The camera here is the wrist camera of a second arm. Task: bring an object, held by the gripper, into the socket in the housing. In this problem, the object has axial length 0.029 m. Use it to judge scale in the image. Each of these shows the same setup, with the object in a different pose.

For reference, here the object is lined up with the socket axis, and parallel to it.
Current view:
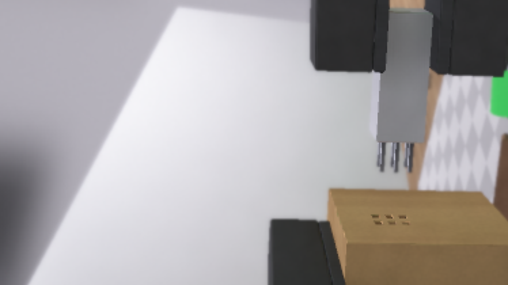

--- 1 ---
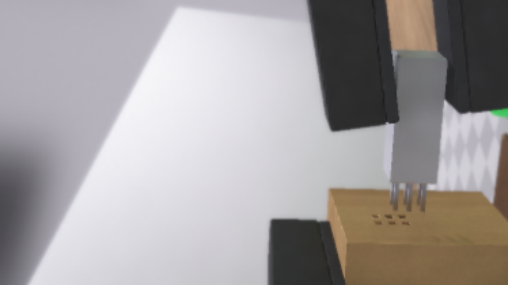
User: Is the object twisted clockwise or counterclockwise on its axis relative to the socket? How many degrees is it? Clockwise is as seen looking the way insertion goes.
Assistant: Clockwise, 1.1 degrees
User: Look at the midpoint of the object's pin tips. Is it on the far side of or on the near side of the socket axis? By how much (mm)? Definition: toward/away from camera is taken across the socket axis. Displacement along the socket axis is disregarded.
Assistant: Far side, 2.5 mm
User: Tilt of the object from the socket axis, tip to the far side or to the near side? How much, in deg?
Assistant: Far side, 2.5 degrees
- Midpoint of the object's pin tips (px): [407, 207]

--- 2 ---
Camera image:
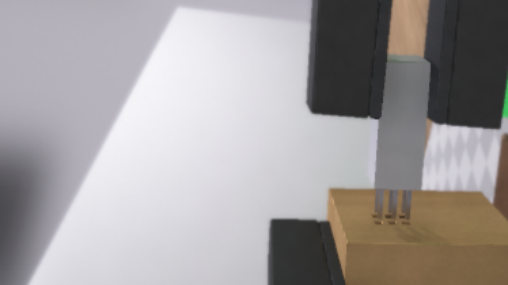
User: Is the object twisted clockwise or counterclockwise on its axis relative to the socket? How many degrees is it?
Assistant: 0.0 degrees
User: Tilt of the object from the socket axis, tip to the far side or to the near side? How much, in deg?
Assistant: 0.0 degrees
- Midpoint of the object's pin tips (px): [391, 215]

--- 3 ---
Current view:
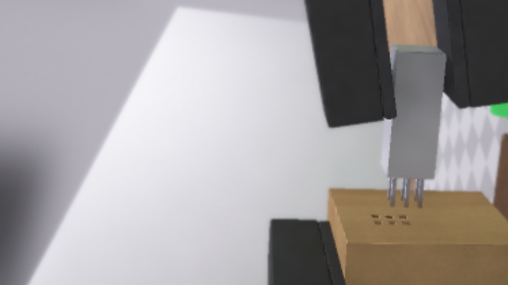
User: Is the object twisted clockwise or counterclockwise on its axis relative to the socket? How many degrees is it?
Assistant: Clockwise, 1.7 degrees
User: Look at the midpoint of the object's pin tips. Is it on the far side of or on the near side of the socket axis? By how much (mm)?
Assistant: Far side, 2.0 mm
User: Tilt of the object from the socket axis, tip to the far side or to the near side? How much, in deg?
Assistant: Far side, 1.4 degrees
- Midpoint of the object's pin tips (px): [404, 203]

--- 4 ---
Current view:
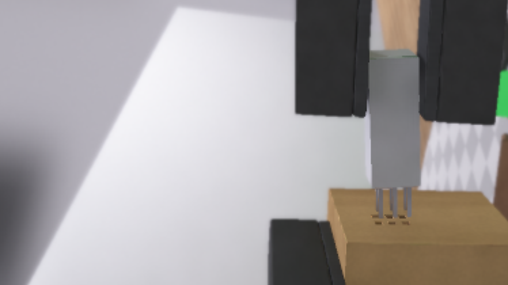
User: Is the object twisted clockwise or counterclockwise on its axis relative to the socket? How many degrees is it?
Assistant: Clockwise, 1.4 degrees
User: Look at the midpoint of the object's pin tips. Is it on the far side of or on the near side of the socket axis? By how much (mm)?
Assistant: Near side, 2.3 mm
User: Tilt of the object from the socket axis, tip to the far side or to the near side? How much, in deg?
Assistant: Far side, 1.9 degrees
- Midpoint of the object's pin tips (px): [393, 213]

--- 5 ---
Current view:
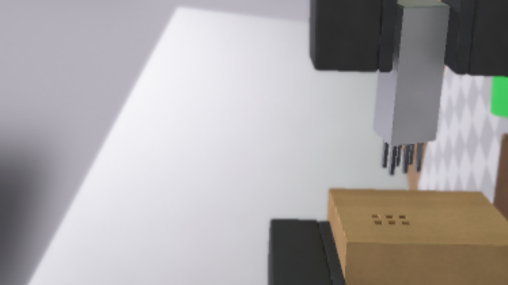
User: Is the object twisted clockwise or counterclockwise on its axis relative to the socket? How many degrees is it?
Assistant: Counterclockwise, 16.7 degrees
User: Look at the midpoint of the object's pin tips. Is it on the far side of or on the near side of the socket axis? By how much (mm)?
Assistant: Near side, 7.3 mm
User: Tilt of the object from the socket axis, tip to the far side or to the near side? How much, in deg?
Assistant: Far side, 6.3 degrees
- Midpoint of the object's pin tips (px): [400, 169]

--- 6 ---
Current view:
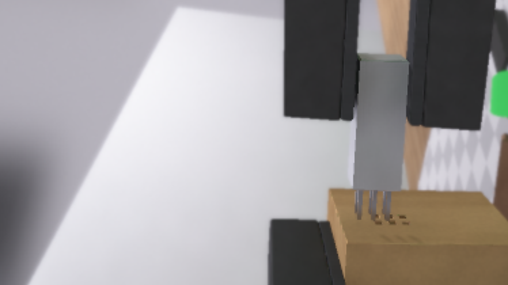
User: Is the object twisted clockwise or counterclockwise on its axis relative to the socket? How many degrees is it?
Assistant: Clockwise, 1.2 degrees
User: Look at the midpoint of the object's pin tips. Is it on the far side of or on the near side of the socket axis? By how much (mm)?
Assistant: Near side, 2.2 mm
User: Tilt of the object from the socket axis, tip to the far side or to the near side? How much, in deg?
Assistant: 0.0 degrees
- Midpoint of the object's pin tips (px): [371, 216]
